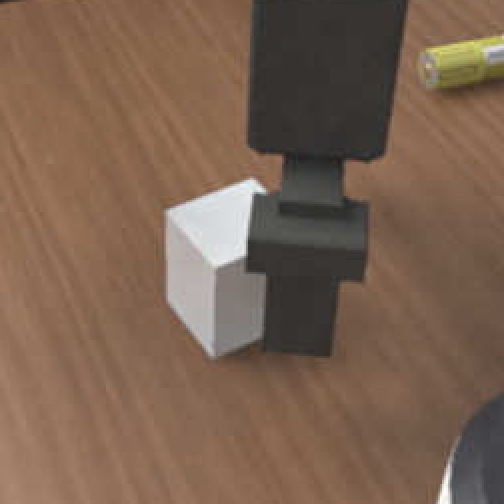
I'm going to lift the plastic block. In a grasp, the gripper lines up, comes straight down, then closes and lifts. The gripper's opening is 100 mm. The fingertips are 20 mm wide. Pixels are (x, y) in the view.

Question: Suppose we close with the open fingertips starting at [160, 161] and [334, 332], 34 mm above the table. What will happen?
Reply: It's held firmly, and lifts cleanly.
